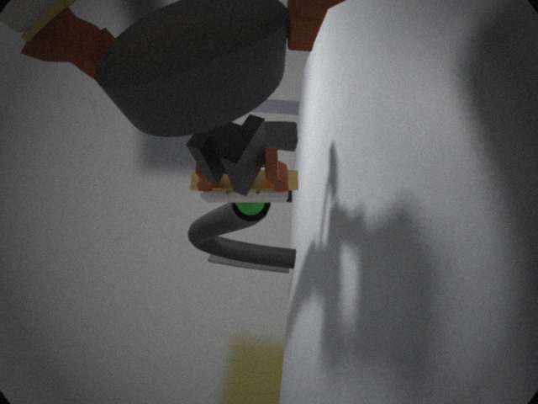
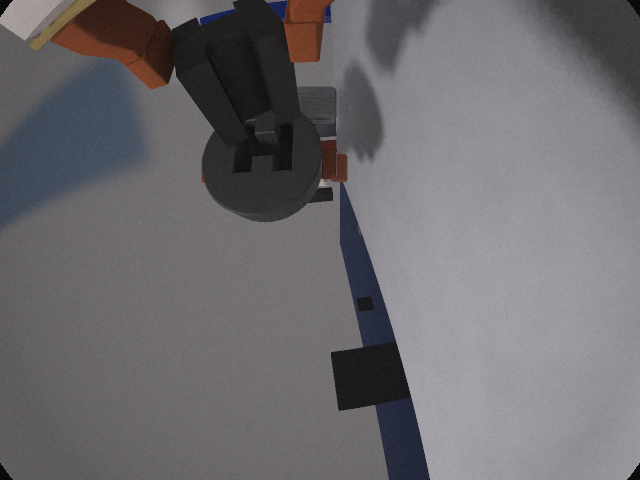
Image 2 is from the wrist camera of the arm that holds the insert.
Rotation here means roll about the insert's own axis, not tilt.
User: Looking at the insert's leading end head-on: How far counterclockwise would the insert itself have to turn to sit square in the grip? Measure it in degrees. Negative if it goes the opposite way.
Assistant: 24
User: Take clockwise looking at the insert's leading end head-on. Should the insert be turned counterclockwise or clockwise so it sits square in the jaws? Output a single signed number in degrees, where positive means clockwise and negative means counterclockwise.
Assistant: -24
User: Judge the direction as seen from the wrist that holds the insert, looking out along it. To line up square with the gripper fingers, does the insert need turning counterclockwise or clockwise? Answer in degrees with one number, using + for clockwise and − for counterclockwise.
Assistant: 24
